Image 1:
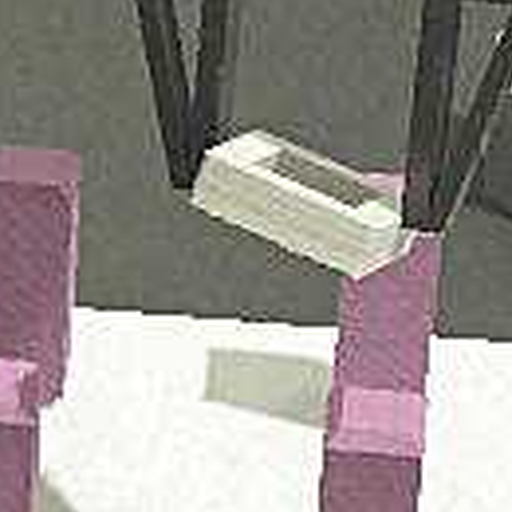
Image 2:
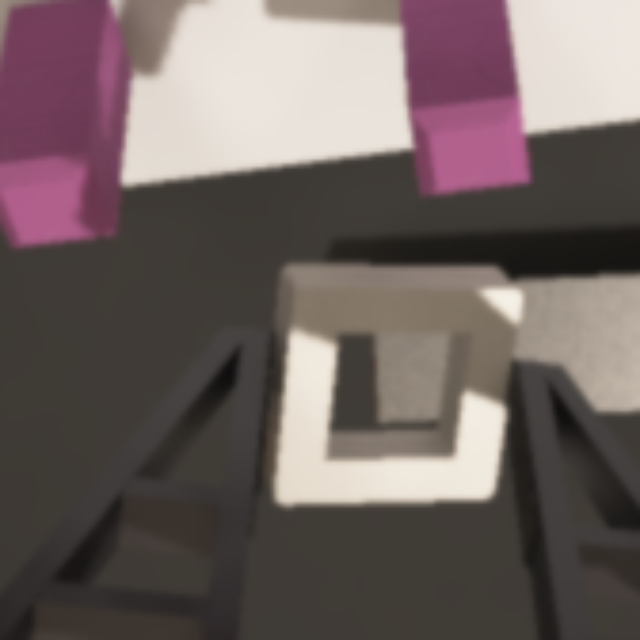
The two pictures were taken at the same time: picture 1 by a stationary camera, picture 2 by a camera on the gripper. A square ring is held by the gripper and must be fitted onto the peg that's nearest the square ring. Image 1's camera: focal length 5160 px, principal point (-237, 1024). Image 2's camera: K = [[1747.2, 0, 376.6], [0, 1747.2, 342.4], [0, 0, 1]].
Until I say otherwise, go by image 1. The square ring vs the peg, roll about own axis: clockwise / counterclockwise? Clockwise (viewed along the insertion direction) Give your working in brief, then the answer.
Across its leading end, its midline runs from (212, 191) to (384, 267)
Matched to the peg, that would run from (207, 196) to (387, 261)
So it's rolled about 18° clockwise
So: clockwise
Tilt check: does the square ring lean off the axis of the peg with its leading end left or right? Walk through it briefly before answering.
Leading end at (297, 229)
10 mm back along its center line: (332, 142)
If it were straight, that would be at (304, 149)
The difference has a component of 26.7 px right
At about 9.48 px/mm, that's 26.7 / 9.48 = 2.8 mm
Its tail end leans asin(2.8 / 10) = 16° that way, so its leading end points left
So: left
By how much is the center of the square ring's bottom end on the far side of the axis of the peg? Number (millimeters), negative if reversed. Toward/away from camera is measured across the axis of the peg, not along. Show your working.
Image 1: leading end at (297, 229), peg at (377, 409)
Image 2: leading end at (380, 370), peg at (470, 158)
Let g be the gap along the axis, d the offset away from image 1's camera, and s the offset to the right in image 1
s ≈ -10.3 mm
In image 1 it looks 18.4 mm out along the axis: 0.81 g + 0.58 d + 0.01 s = 18.4
In image 2 it looks 18.2 mm out along the axis: 0.65 g - 0.76 d - 0.02 s = 18.2
Solving: g = 24.7 mm, d = -2.6 mm
So: -2.6
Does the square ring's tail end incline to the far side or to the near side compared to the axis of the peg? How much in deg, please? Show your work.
If it were straight, the square ring would be seen about 56° from end-on
It's seen about 77° from end-on
Its tail end leans 77 - 56 = 21° to the far side, so its leading end points to the near side
So: 21° to the far side
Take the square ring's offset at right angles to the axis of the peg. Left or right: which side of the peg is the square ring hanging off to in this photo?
left
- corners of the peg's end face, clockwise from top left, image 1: (344, 386), (413, 392), (410, 432), (340, 427)
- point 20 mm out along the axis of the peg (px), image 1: (391, 258)
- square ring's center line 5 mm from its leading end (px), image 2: (395, 393)
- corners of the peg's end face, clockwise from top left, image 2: (428, 133), (505, 123), (512, 182), (437, 191)
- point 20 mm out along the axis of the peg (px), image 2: (485, 300)
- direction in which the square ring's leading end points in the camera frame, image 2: [-0.26, -0.38, 0.89]
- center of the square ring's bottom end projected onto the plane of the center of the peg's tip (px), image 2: (372, 192)
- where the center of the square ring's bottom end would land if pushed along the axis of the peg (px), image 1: (282, 416)
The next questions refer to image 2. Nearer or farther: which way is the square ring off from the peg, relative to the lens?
Farther
